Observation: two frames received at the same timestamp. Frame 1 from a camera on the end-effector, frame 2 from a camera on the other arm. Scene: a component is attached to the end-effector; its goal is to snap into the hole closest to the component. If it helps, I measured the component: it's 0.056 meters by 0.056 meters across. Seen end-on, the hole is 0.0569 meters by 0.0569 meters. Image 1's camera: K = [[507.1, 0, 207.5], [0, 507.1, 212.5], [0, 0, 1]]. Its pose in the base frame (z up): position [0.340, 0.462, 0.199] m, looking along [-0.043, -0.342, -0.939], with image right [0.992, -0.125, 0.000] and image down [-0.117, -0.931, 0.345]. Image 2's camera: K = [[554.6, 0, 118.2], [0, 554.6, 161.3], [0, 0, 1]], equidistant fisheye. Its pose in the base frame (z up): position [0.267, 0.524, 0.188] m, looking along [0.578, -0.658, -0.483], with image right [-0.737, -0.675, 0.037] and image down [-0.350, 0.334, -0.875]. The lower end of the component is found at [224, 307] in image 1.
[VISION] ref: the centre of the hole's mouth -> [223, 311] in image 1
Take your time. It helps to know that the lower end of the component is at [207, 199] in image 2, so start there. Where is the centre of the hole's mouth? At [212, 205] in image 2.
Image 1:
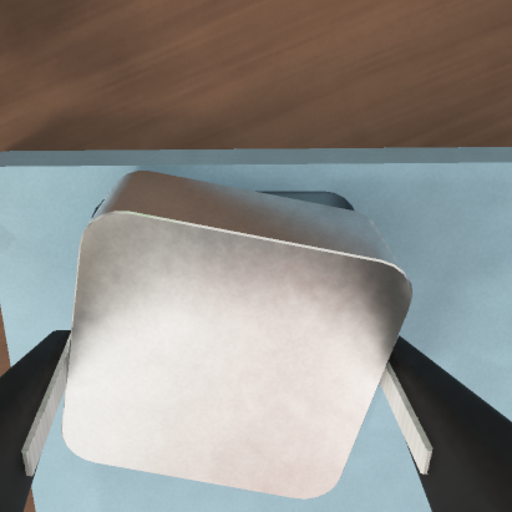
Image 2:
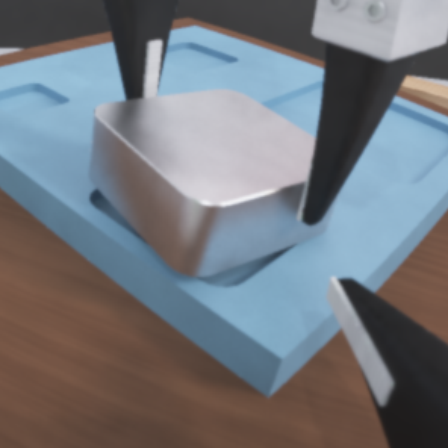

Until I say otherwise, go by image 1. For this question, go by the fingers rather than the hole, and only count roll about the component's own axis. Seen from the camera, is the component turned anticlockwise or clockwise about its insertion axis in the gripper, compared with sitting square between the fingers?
Clockwise
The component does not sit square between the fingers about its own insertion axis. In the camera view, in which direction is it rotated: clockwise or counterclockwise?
Clockwise
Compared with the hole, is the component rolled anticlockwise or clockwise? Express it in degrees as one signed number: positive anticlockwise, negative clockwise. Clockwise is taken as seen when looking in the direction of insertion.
-11
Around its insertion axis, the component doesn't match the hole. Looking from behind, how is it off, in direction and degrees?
Clockwise by 11°
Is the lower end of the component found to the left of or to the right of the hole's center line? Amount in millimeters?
0 mm
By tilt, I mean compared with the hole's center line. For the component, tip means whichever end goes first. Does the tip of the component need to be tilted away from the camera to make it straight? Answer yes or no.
yes
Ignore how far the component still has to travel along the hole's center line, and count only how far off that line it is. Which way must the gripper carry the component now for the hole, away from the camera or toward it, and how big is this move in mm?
Away from the camera, 3 mm.
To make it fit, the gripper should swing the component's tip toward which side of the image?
Left
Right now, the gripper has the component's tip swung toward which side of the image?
Right
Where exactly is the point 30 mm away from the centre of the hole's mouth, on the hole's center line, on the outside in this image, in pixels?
[228, 403]
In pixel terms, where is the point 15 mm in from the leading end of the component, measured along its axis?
[223, 351]
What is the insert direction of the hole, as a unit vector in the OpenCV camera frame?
[0.00, -0.35, 0.94]
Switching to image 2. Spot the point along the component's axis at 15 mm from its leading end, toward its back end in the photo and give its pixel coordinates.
[217, 154]
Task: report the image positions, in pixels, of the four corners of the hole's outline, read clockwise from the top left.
[78, 195], [204, 144], [339, 212], [223, 296]
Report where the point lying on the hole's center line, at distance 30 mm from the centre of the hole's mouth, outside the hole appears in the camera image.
[225, 112]
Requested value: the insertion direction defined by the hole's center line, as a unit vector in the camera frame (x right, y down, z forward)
[-0.04, 0.87, 0.48]
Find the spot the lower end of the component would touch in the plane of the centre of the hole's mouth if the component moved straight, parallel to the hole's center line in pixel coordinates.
[206, 207]
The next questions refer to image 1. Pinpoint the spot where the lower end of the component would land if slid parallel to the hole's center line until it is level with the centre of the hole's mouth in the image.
[224, 300]
